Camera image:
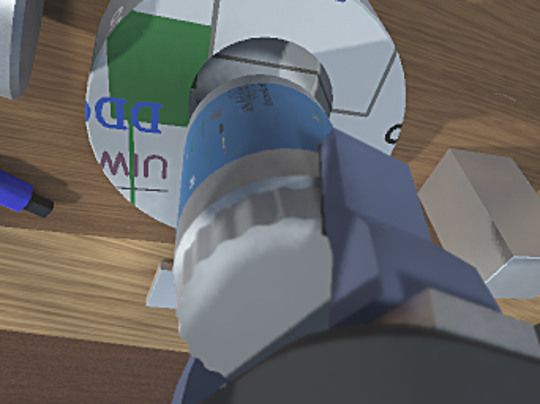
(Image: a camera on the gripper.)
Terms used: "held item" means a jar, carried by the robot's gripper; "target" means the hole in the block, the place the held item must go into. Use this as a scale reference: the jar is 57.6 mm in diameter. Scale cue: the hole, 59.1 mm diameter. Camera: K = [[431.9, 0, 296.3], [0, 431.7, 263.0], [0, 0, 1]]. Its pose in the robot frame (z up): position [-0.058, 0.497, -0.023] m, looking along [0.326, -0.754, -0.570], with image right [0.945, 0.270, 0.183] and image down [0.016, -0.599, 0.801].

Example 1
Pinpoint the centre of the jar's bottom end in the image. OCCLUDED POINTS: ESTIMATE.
(260, 149)
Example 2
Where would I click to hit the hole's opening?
(262, 110)
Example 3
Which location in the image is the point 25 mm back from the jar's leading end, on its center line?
(266, 179)
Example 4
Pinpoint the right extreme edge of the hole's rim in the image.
(332, 95)
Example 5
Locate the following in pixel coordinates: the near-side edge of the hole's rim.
(247, 39)
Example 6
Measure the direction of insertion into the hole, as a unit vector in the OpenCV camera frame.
[-0.18, -0.80, 0.57]
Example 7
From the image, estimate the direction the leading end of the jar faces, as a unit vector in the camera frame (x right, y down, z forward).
[-0.16, -0.62, 0.76]
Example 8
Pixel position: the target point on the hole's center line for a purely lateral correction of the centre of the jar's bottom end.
(268, 136)
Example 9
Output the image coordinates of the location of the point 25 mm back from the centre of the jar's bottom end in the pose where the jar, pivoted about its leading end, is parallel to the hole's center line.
(269, 194)
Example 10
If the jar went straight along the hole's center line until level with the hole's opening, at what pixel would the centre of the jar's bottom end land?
(254, 122)
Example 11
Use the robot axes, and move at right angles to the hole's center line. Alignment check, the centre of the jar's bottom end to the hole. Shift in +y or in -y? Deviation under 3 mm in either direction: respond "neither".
+y
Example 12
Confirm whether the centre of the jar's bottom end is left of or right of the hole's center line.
left
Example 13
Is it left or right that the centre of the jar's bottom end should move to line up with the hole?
right
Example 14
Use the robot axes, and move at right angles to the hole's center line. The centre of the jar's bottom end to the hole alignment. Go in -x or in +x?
+x
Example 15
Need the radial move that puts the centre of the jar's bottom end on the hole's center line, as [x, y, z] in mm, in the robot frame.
[1.9, 6.4, 0.0]
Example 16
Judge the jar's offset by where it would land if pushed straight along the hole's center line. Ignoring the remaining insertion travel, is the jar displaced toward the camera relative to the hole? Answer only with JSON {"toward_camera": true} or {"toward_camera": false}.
{"toward_camera": false}
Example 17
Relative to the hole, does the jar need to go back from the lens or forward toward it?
Forward toward the lens, 5.2 mm.
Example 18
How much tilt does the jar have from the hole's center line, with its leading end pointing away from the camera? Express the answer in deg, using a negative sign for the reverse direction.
+15
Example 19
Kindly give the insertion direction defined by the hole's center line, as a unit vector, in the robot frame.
[0.00, 0.00, -1.00]
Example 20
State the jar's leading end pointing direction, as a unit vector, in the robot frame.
[0.09, -0.25, -0.97]
